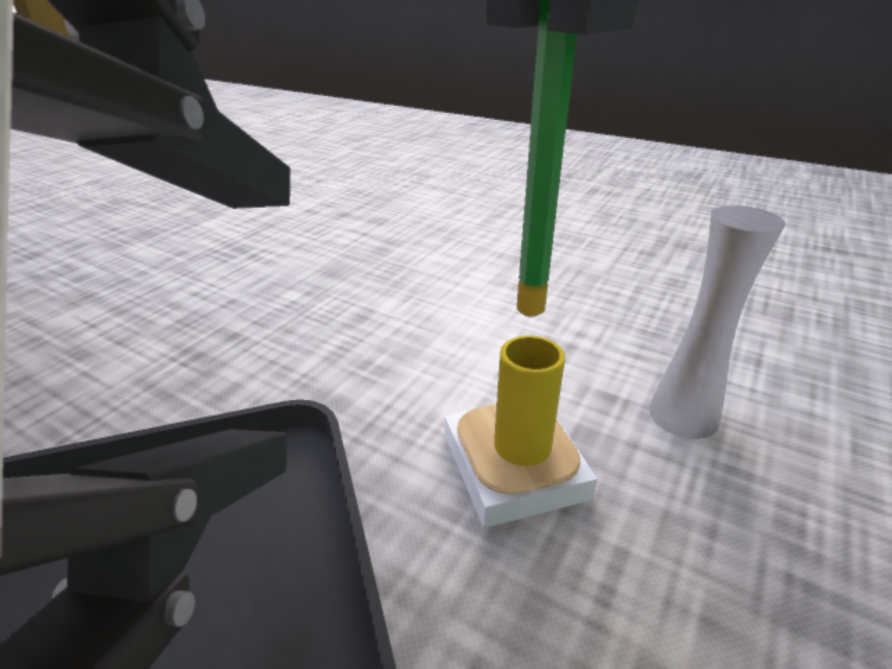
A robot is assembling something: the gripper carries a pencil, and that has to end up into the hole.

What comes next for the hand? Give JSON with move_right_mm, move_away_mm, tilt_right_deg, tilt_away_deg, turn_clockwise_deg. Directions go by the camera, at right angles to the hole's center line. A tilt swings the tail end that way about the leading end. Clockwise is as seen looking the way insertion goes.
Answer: {"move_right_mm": 1.6, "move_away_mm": 2.3, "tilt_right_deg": 0, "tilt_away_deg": 0, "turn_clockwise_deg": 0}
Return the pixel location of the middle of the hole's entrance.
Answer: (532, 352)
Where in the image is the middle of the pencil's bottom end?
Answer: (530, 311)
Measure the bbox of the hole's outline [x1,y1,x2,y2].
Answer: [505, 337, 559, 369]
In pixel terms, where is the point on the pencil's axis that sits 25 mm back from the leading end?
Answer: (539, 215)
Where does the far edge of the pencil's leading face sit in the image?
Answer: (531, 306)
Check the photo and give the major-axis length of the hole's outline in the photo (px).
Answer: 54
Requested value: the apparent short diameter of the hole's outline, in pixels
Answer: 31
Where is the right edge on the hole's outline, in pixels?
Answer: (559, 355)
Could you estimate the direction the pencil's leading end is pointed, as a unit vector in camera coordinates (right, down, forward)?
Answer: [0.00, 0.83, 0.56]
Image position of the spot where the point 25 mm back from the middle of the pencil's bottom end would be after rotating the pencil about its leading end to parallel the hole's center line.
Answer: (540, 215)
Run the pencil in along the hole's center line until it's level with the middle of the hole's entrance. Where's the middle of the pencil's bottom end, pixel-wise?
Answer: (525, 357)
